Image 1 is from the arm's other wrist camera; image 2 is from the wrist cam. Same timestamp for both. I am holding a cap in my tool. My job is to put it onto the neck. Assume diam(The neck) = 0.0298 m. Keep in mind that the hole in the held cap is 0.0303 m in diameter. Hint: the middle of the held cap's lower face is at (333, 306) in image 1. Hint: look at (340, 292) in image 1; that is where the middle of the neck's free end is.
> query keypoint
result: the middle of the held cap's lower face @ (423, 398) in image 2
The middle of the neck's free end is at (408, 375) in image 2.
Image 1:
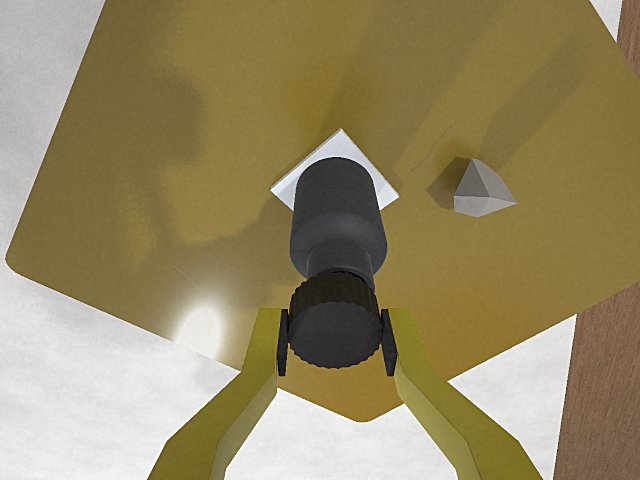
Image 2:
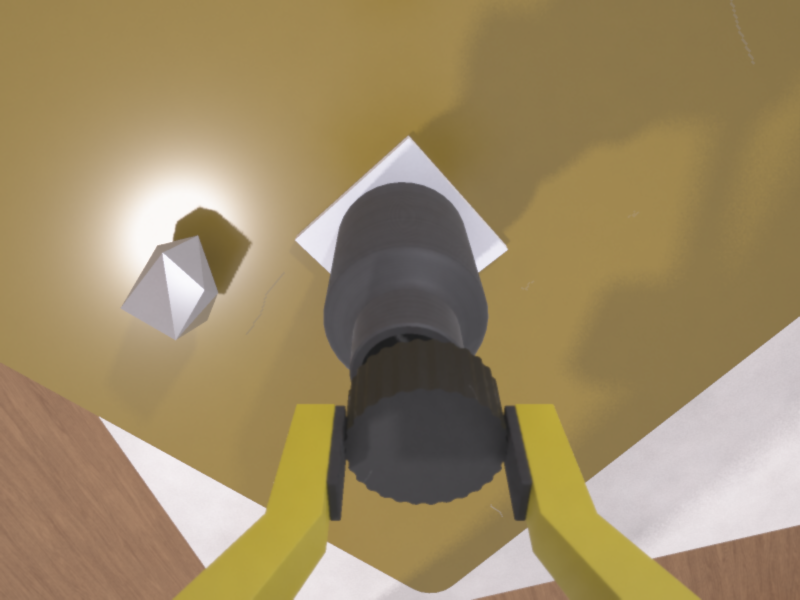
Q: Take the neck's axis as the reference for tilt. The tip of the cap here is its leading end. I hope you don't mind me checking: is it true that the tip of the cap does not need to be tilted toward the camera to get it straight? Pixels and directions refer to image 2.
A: Yes
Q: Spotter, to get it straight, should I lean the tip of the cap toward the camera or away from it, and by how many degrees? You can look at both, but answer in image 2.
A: Away from the camera, 5°
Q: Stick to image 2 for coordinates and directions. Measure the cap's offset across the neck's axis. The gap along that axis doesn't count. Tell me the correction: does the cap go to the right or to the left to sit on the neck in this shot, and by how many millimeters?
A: To the left, 3.2 millimeters
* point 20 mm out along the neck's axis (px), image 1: (342, 329)
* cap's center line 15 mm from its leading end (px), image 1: (334, 334)
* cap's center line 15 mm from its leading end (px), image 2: (425, 445)
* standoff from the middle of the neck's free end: 9.0 mm
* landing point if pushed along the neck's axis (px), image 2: (421, 376)
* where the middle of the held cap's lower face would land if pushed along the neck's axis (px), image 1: (332, 291)
